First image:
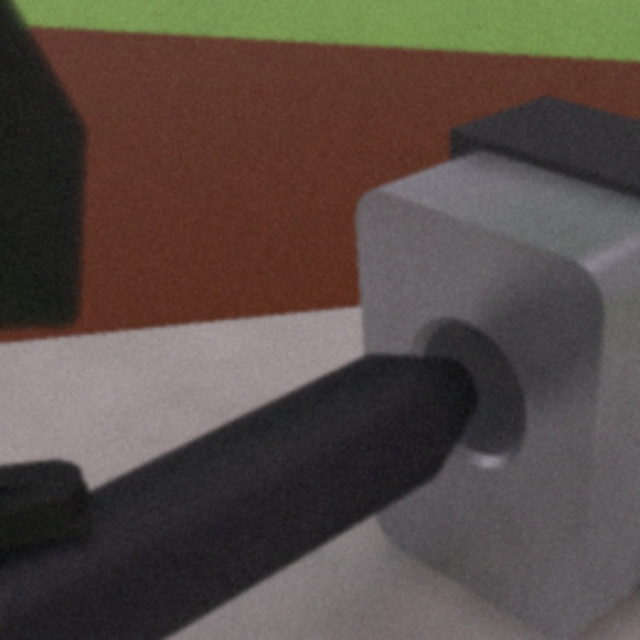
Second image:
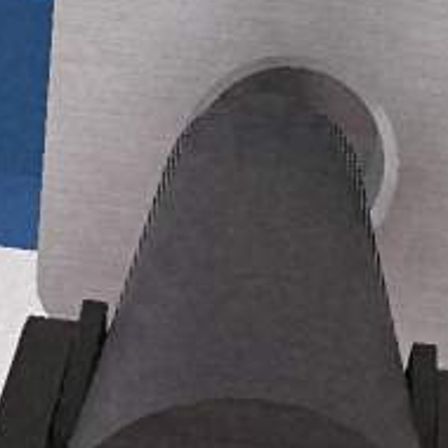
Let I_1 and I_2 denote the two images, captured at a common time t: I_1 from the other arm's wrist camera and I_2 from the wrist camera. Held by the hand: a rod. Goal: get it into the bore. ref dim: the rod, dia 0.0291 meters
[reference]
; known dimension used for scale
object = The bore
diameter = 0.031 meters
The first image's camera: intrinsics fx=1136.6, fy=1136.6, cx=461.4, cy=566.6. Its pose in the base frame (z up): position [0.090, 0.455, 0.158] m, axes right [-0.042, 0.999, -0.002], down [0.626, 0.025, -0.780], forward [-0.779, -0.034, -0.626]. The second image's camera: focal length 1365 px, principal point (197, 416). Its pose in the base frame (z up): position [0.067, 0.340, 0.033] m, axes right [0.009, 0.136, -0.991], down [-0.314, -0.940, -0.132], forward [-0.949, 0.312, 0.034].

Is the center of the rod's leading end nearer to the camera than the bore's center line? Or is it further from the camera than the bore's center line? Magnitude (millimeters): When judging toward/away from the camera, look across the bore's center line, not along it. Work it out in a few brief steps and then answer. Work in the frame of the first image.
Tip at (454, 387), bore at (466, 394)
Gap along the axis ≈ 4.2 mm
Pushed straight in, it lands at (468, 380)
Its miss has a component of 8.4 px nearer to the camera
Scale that way ≈ 2.95 px/mm
Offset = 8.4 / 2.95 = 2.8 mm
Final answer: Nearer, 2.8 mm
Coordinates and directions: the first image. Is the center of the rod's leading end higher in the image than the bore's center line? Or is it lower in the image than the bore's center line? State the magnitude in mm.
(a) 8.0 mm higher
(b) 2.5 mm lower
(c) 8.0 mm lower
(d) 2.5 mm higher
d
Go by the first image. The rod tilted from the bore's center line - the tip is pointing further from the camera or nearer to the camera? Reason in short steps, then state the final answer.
If it were straight, the rod would be seen about 51° from end-on
It's seen about 53° from end-on
Its tail end leans 53 - 51 = 2° further from the camera, so its tip points nearer to the camera
Final answer: Nearer
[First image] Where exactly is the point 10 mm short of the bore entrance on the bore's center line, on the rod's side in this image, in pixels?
(434, 412)
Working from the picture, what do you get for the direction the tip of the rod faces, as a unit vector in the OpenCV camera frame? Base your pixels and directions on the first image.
[0.70, -0.47, 0.54]
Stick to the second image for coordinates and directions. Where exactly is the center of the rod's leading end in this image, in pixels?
(263, 166)
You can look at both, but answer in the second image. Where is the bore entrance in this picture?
(287, 167)
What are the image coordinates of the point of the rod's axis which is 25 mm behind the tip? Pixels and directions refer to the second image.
(260, 208)
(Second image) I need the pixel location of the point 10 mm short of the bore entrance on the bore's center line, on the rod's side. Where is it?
(285, 181)
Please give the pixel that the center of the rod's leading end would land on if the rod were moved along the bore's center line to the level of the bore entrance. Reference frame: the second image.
(264, 161)
